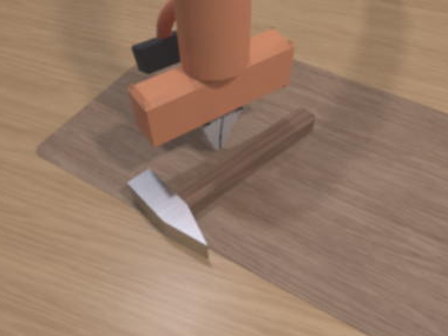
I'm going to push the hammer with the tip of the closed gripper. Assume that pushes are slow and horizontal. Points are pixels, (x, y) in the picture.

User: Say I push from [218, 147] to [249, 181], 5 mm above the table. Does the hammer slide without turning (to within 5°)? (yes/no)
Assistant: no
